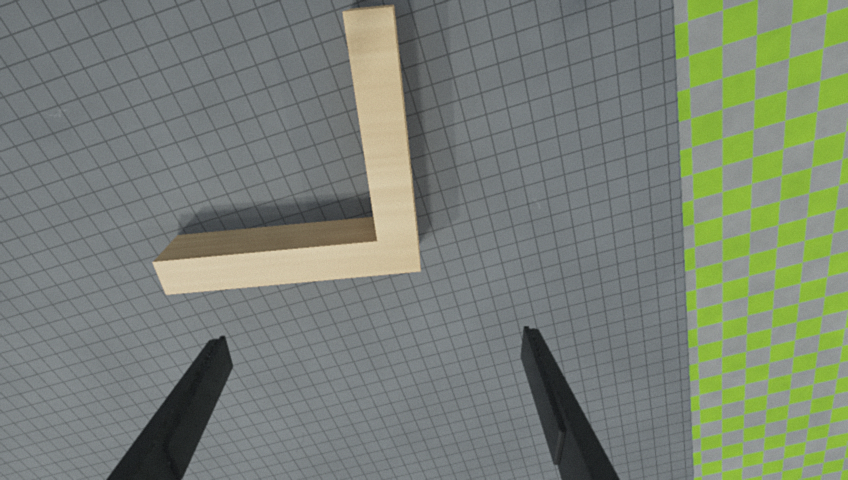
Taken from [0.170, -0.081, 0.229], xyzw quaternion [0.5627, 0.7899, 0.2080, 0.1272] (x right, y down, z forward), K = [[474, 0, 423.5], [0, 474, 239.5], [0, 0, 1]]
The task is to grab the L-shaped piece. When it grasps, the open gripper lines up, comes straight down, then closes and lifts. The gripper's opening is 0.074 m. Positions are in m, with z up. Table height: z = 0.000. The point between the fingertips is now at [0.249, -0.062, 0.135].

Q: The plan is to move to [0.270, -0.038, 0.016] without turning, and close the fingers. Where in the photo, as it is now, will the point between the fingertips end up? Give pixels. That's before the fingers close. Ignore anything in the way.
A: [424, 230]

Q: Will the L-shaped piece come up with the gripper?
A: No.
